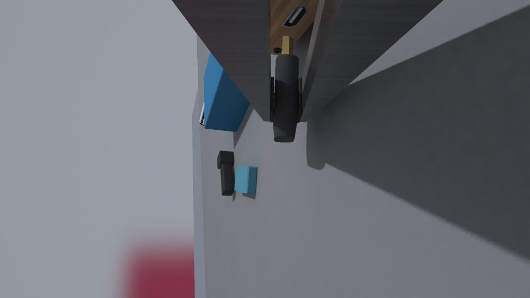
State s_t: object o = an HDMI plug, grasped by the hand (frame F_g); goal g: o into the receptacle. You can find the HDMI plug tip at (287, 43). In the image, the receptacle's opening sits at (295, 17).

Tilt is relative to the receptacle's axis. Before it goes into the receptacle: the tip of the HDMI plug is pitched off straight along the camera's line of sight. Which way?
Toward the lens

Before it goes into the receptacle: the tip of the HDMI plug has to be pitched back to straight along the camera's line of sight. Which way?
Away from the lens

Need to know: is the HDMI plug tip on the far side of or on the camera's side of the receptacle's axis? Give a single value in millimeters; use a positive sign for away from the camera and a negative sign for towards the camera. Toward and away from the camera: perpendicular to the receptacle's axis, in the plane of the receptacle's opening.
+6.2

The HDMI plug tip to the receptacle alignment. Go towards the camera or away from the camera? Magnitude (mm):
towards, 6.2 mm

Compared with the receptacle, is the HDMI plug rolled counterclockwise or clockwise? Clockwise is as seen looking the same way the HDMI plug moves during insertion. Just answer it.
counterclockwise

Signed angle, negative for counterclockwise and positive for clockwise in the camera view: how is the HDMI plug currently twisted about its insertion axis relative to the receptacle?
-21.4°
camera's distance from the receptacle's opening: 14.8 cm
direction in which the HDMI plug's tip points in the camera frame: [0.04, -0.99, 0.12]
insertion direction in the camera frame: [0.01, -0.98, 0.21]
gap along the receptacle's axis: 8.3 mm
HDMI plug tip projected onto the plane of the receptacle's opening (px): (287, 26)
